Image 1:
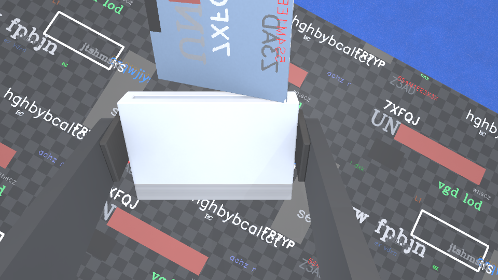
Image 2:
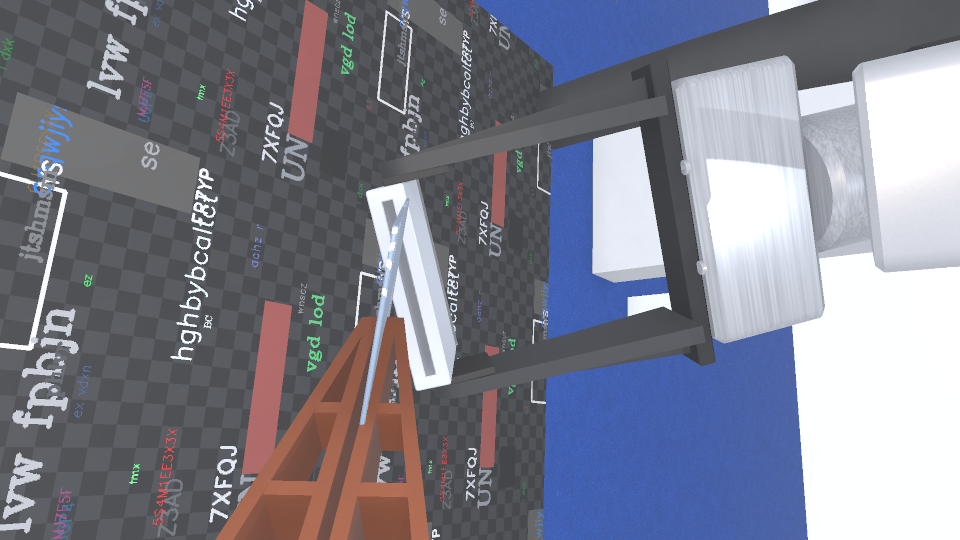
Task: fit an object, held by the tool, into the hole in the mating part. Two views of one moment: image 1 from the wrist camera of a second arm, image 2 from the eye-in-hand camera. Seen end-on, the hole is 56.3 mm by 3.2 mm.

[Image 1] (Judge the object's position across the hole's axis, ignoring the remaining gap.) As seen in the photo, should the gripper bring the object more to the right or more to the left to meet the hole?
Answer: It should bring it more to the left.

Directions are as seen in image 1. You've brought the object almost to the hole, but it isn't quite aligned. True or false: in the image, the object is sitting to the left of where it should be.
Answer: False

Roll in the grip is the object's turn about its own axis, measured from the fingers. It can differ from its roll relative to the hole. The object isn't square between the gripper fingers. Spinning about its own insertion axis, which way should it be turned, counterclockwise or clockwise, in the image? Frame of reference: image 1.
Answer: counterclockwise

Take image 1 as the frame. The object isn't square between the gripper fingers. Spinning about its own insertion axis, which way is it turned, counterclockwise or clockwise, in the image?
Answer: clockwise

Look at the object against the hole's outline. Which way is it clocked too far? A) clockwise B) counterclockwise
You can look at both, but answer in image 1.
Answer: A

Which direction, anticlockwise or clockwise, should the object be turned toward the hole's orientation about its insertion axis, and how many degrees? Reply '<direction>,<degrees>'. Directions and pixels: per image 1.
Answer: anticlockwise,23

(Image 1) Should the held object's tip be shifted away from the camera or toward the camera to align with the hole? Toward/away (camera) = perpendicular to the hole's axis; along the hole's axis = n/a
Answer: Toward

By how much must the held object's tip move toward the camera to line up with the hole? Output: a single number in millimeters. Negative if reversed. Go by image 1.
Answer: 3.9

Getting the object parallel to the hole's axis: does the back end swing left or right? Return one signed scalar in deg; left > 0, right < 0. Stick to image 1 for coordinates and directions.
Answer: -1

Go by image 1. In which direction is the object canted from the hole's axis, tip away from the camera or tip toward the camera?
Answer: Away
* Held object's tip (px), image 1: (218, 89)
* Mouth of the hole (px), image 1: (209, 96)
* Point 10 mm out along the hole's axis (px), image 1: (207, 70)
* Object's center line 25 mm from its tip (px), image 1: (213, 21)
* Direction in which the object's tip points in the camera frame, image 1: [0.00, 0.82, 0.57]
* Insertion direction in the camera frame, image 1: [0.00, 0.87, 0.49]
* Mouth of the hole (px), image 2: (409, 290)
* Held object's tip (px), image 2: (393, 285)
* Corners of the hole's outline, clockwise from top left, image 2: (382, 202), (392, 199), (435, 374), (425, 376)
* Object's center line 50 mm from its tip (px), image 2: (382, 327)
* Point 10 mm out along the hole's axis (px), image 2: (405, 297)
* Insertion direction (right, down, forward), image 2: [0.01, -0.18, 0.98]
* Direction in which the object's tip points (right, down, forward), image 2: [-0.09, -0.17, 0.98]
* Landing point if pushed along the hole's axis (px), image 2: (393, 284)
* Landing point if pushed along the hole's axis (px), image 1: (218, 92)
